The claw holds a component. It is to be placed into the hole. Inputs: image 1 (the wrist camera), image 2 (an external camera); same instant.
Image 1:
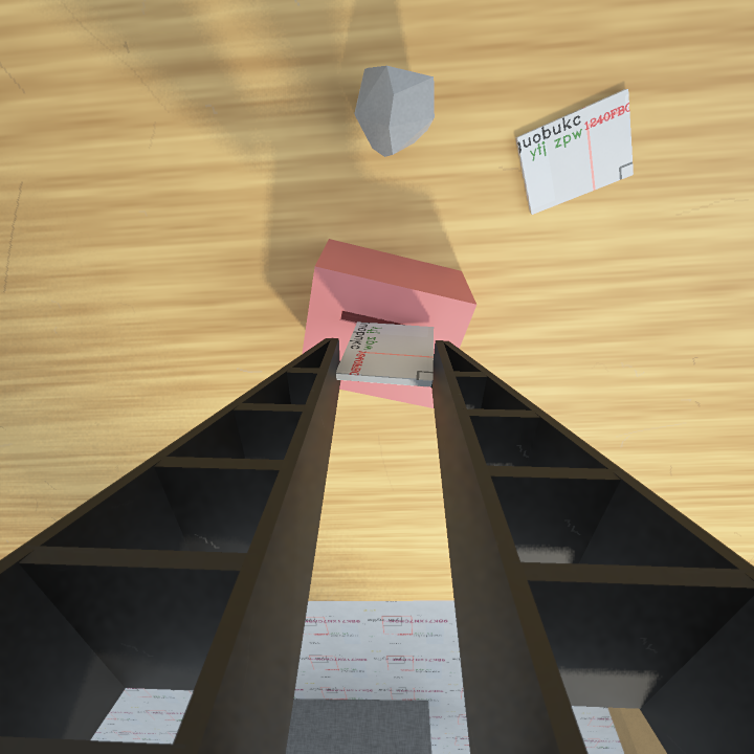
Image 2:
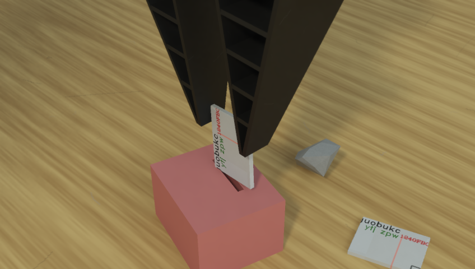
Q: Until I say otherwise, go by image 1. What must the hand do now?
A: Swing the component's back end 6° right and 2° away from the camera, pivoting on its leading end. Roll it 13° clockwise, as seen from its back end. Move the component 4.8 mm left. Then guide it straight in.
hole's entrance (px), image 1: [379, 323]
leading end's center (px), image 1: [395, 327]
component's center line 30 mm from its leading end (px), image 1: [384, 376]
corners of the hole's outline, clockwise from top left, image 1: [342, 311], [419, 328], [416, 336], [340, 319]
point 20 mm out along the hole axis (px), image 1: [378, 355]
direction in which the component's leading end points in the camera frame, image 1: [0.13, -0.51, 0.85]
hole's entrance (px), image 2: [227, 173]
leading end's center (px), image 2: [234, 177]
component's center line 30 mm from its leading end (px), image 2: [230, 118]
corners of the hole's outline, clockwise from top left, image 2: [212, 159], [218, 157], [244, 188], [238, 191]
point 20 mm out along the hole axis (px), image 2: [226, 138]
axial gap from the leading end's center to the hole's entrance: 1.3 mm
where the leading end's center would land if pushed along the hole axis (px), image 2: [234, 179]
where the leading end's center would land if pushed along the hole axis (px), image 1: [395, 325]
